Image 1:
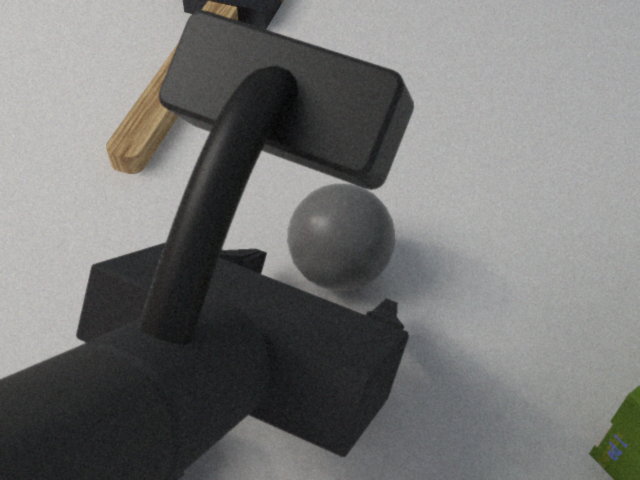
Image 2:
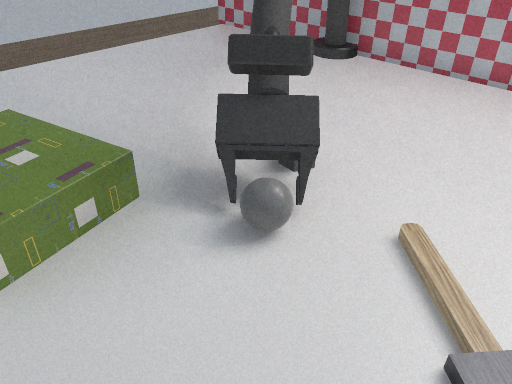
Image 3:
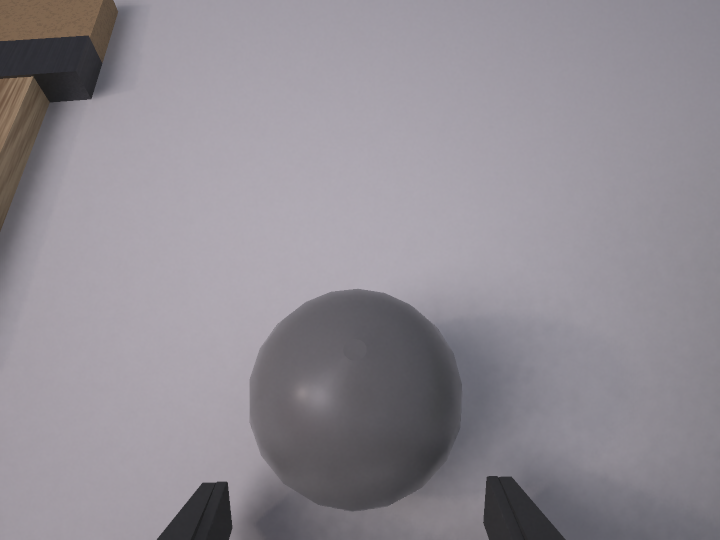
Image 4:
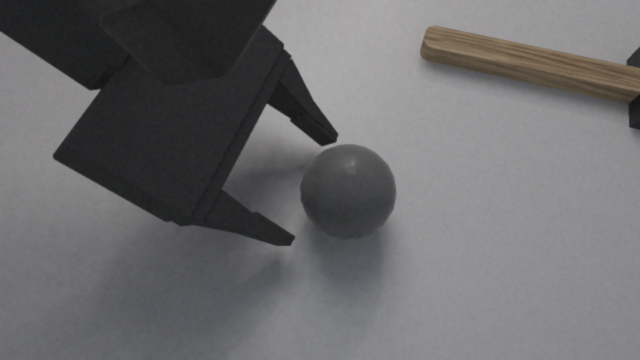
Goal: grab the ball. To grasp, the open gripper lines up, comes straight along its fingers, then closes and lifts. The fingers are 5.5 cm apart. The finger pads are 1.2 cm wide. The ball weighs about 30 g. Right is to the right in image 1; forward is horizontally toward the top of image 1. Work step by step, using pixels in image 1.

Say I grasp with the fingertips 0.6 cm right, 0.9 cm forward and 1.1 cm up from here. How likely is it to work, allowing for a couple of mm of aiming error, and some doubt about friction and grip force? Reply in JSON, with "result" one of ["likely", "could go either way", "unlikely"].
Open fingertips: (277, 232) and (397, 277)
Their height above the table: 2.2 cm
Way in: clear.
The fingers overlap it by 1.7 cm from their tips.
Width at the pads: 4.3 cm
Once gripped, the pads press on it about 20° from head-on.
Weight: about 30 g
Center of mass: (341, 237)
The pads can hold that.
Answer: {"result": "likely"}
